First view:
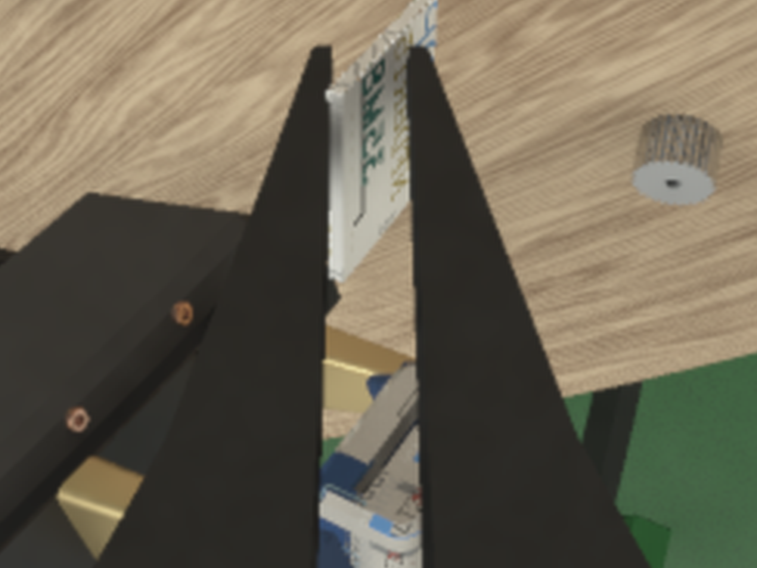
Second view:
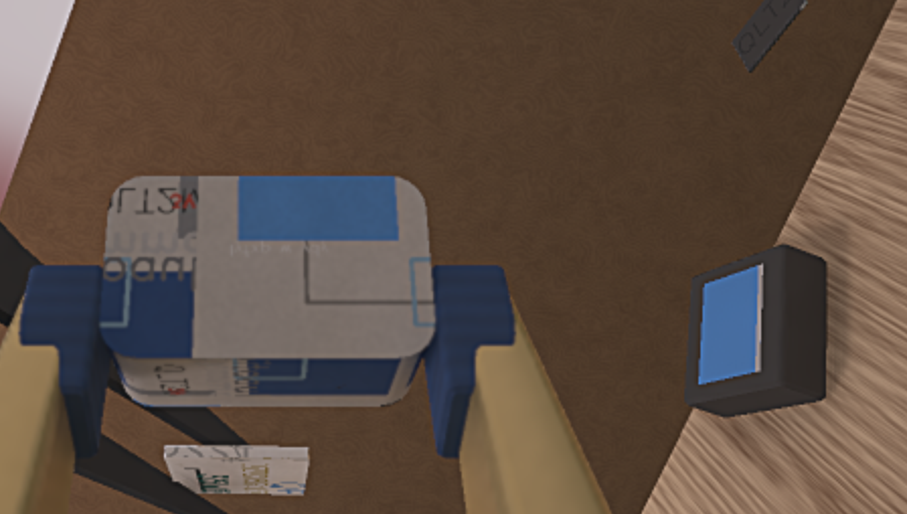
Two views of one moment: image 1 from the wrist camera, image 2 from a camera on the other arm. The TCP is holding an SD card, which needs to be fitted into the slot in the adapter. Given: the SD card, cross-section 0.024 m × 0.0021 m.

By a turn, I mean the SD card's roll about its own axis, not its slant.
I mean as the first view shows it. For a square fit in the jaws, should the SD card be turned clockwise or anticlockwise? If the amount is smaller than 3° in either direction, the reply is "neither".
Anticlockwise

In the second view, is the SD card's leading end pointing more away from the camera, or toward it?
Toward
